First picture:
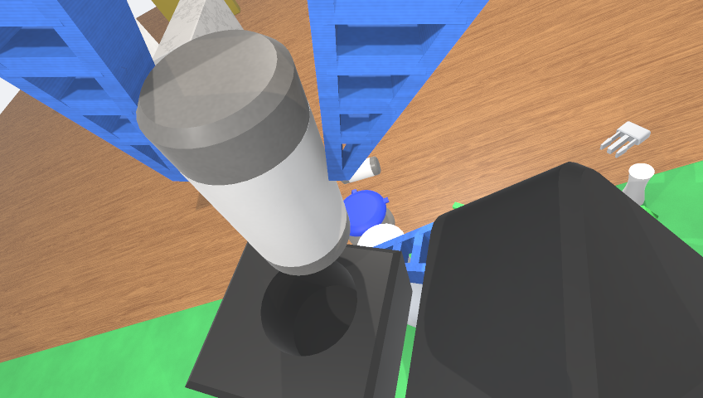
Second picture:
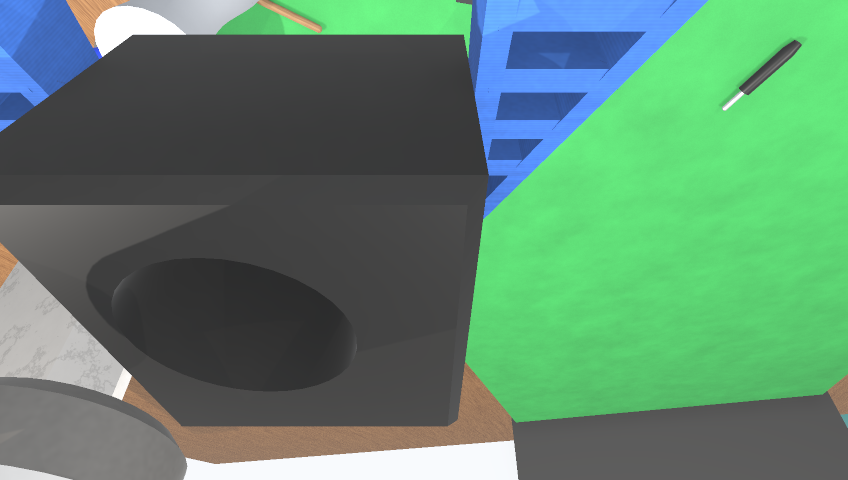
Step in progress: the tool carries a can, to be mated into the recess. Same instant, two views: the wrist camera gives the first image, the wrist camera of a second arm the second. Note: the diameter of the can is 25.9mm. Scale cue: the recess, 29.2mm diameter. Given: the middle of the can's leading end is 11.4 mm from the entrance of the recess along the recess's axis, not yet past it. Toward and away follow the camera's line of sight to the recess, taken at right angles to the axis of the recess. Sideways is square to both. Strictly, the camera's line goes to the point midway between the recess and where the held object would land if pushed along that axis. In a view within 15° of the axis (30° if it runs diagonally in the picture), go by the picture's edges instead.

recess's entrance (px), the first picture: [307, 302]
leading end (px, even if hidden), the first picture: [306, 234]
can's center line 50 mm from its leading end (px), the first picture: [224, 101]
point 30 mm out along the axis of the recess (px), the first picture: [262, 259]
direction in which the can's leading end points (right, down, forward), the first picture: [0.16, 0.50, 0.85]
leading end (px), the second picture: [69, 432]
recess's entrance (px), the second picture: [241, 337]
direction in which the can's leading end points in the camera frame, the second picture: [-0.02, -0.65, 0.76]
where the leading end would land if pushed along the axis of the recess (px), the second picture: [120, 343]
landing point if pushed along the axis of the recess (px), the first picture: [319, 251]

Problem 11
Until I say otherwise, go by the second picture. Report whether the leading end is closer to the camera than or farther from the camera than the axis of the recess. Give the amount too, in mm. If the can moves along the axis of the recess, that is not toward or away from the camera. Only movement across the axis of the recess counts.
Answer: farther, 10 mm

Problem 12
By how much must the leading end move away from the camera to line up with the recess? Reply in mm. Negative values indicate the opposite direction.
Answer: -10

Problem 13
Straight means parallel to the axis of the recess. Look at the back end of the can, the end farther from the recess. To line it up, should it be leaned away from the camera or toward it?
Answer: Away

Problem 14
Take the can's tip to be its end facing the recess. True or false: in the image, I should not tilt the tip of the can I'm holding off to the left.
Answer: False

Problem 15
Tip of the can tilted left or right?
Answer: Right

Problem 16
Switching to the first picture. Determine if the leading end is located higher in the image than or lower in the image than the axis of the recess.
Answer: higher

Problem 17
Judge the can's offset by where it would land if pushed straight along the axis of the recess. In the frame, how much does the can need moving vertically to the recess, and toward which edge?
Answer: 16 mm, toward the bottom edge
